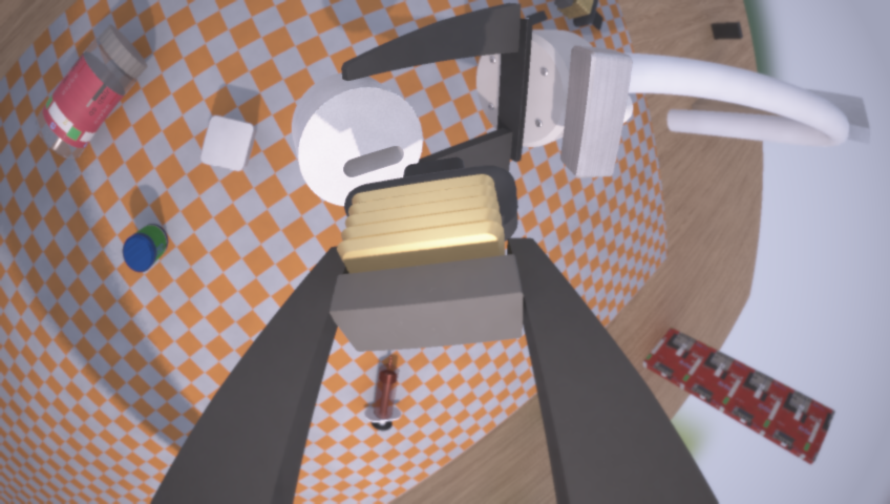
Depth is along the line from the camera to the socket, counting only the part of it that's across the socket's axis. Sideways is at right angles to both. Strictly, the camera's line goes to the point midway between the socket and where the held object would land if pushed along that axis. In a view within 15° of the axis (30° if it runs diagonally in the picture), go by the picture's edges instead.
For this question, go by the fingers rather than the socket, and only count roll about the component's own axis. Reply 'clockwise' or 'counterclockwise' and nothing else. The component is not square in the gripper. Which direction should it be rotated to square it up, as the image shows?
clockwise

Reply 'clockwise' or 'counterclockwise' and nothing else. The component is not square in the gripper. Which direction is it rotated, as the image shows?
counterclockwise

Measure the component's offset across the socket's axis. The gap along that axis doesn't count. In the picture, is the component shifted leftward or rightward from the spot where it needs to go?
It's shifted rightward.

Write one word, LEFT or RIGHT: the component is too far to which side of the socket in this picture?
RIGHT

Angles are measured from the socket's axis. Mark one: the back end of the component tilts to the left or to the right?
left

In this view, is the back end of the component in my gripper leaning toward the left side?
Yes

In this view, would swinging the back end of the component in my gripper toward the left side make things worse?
Yes

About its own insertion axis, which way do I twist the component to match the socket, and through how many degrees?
Clockwise, through 7 degrees.

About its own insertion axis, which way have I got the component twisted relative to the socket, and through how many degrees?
Counterclockwise, through 7 degrees.

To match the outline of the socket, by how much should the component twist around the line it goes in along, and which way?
Clockwise, 7°.
